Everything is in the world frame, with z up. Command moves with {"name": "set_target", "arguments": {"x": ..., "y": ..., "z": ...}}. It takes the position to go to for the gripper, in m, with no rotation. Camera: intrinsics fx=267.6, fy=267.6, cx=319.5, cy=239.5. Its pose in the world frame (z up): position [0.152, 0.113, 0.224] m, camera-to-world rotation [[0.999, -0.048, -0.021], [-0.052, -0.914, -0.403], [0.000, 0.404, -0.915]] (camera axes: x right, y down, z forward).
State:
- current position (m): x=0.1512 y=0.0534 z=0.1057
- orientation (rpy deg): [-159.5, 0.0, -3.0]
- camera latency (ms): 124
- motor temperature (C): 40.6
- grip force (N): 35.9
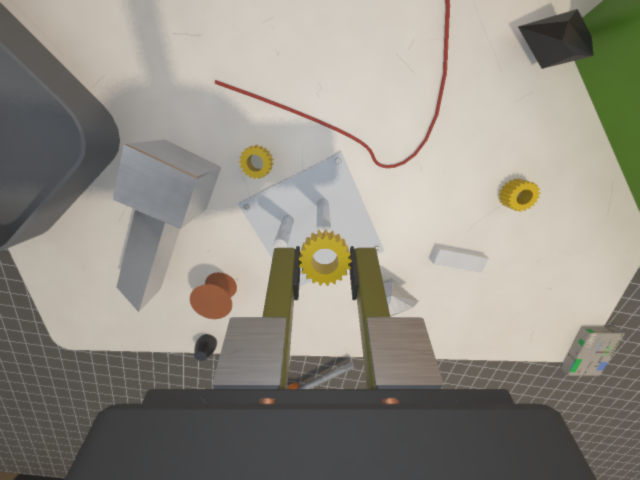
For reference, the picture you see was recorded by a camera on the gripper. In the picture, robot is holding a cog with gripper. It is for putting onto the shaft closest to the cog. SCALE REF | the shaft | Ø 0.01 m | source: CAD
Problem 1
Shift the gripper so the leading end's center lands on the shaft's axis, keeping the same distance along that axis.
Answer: {"name": "set_target", "arguments": {"x": 0.1511, "y": 0.0508, "z": 0.1057}}
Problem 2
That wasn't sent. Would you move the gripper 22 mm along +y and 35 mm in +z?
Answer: {"name": "set_target", "arguments": {"x": 0.1512, "y": 0.0754, "z": 0.1407}}
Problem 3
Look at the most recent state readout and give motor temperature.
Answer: 40.6 C
